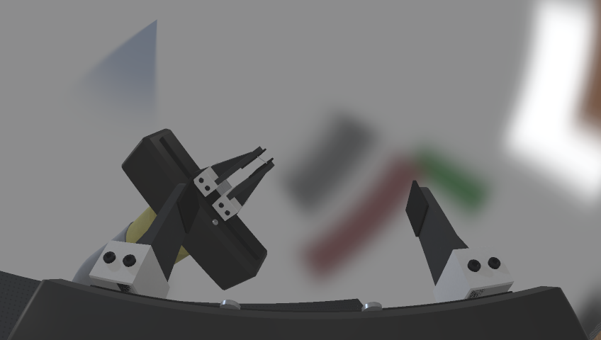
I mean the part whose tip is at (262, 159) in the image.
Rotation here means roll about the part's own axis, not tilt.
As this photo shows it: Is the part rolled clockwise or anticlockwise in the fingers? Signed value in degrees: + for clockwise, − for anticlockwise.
-17
